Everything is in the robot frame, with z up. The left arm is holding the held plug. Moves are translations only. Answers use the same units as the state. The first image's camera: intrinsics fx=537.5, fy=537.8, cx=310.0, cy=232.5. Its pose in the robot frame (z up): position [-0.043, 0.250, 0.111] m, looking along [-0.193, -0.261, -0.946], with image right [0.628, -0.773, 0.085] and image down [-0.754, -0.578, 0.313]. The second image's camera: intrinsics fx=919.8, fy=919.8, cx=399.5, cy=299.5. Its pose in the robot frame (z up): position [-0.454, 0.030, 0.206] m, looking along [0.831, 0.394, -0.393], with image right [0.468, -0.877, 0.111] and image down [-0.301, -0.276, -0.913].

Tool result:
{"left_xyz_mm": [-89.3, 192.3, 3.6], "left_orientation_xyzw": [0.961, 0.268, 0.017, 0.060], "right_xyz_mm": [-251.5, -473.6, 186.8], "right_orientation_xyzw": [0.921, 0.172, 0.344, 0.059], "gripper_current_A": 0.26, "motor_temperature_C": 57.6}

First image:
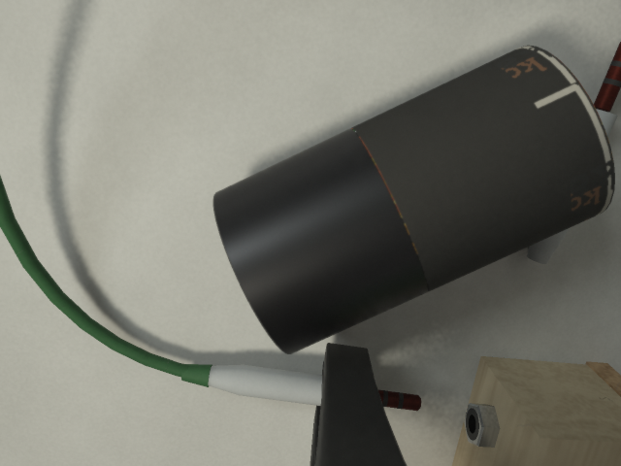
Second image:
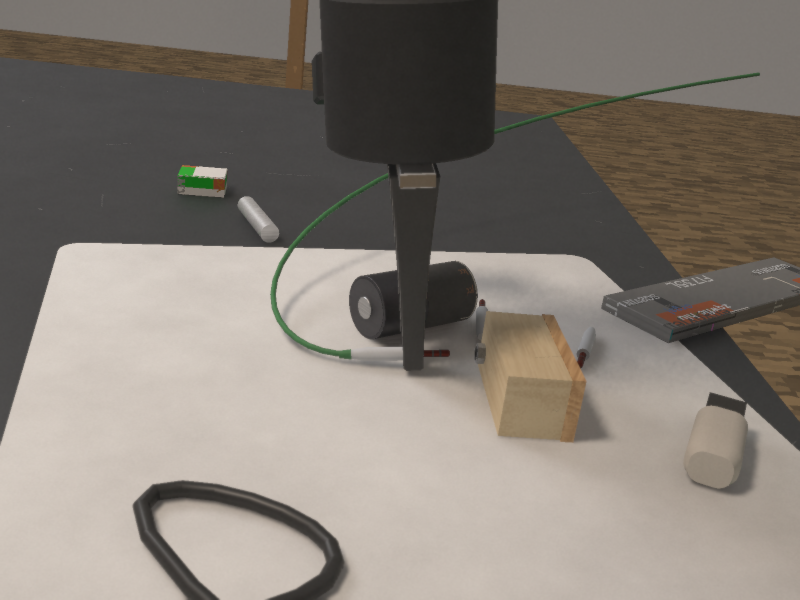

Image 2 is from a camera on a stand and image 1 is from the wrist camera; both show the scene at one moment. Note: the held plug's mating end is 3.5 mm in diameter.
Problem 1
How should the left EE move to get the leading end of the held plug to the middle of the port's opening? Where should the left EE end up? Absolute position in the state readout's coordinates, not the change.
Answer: [-85.4, 180.4, 6.1]

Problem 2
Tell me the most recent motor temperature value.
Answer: 57.6 C
